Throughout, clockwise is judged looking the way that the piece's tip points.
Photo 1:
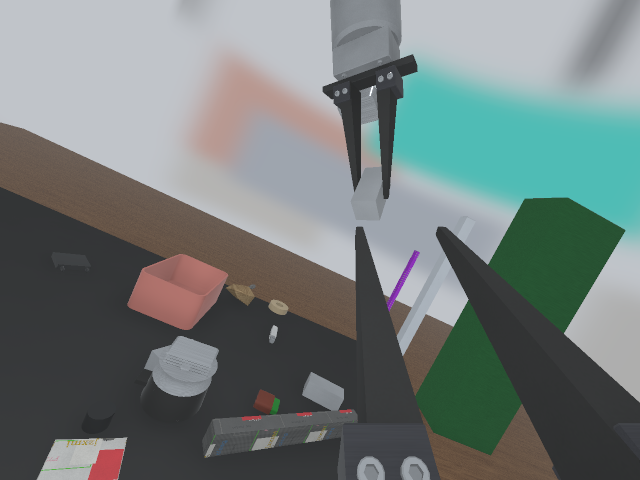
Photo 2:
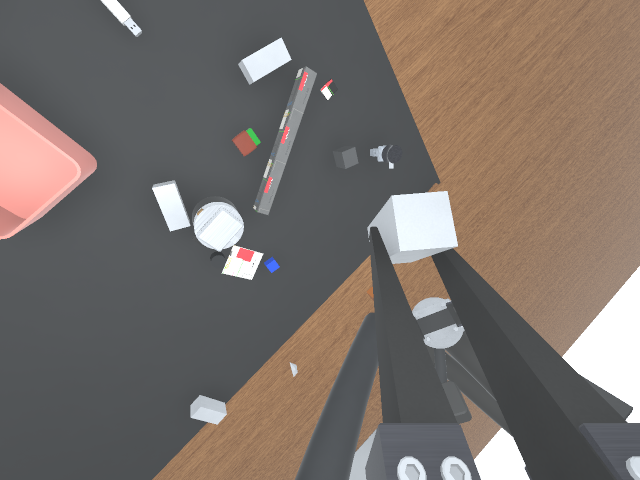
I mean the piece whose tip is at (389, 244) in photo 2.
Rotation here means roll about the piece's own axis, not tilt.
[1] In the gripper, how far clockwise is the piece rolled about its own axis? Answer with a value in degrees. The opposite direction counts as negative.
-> -5
